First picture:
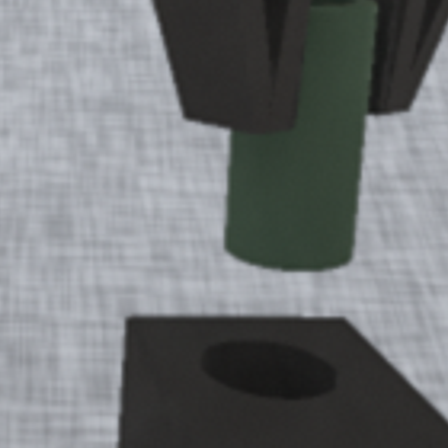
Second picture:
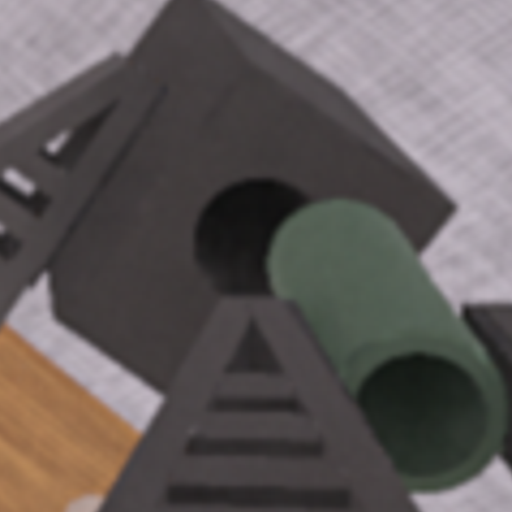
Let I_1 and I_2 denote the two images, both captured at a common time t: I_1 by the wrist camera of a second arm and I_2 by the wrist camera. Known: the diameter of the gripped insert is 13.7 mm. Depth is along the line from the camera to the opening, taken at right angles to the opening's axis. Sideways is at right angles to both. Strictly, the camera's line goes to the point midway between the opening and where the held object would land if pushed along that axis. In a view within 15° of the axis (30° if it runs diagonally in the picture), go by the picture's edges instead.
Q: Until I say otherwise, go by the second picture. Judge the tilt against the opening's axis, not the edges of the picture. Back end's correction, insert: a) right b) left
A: a
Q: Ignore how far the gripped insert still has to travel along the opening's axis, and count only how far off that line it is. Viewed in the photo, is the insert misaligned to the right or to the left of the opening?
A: Right
